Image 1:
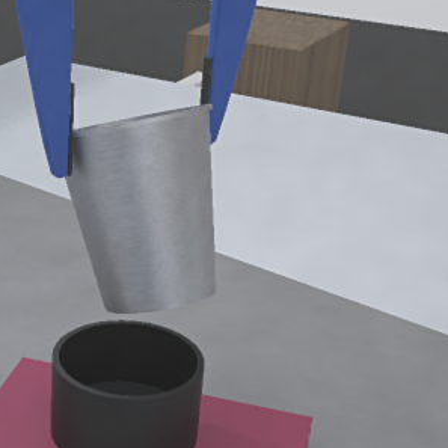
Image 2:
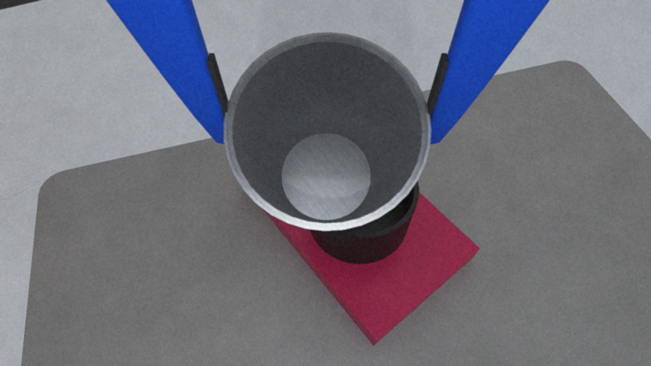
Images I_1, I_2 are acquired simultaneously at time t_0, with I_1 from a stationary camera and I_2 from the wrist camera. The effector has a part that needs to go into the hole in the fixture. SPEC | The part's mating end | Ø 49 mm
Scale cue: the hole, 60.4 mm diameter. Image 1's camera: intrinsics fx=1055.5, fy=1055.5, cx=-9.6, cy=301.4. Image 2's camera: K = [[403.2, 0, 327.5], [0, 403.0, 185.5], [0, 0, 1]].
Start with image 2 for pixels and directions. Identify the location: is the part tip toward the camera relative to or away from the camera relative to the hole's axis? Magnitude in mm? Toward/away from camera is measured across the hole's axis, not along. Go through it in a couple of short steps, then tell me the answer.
Image 2: lower end at (326, 176), hole at (362, 185)
Image 1: lower end at (160, 299), hole at (127, 357)
Let g be the gap along the axis, d the offset away from image 2's camera, and s the offset to the right in image 2
s ≈ -20.3 mm
In image 2 it looks 2.5 mm out along the axis: 0.54 g + 0.84 d + 0.07 s = 2.5
In image 1 it looks 26.5 mm out along the axis: 0.85 g - 0.44 d - 0.28 s = 26.5
Solving: g = 20.2 mm, d = -8.3 mm
Final answer: toward, 8.3 mm

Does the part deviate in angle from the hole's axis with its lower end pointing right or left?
left

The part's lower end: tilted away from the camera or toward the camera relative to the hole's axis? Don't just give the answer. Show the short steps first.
Lower end at (326, 176)
50 mm back along its center line: (326, 150)
If it were straight, that would be at (325, 111)
The difference has a component of 33.7 px toward the camera
At about 1.85 px/mm, that's 33.7 / 1.85 = 18.2 mm
Its back end leans asin(18.2 / 50) = 21° that way, so its lower end points away from the camera
Final answer: away

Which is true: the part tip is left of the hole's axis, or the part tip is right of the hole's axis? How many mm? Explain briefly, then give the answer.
Lower end at (326, 176), hole at (362, 185)
Gap along the axis ≈ 20.1 mm
Pushed straight in, it lands at (326, 195)
Its miss has a component of 35.1 px left
Scale that way ≈ 1.73 px/mm
Offset = 35.1 / 1.73 = 20.3 mm
Final answer: left, 20.3 mm
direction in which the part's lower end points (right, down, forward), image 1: [0.19, 0.97, 0.17]
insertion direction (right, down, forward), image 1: [0.01, 0.88, 0.48]
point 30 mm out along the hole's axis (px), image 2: (366, 154)
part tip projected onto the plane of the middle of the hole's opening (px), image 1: (157, 338)

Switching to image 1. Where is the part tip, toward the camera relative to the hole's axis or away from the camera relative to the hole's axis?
away
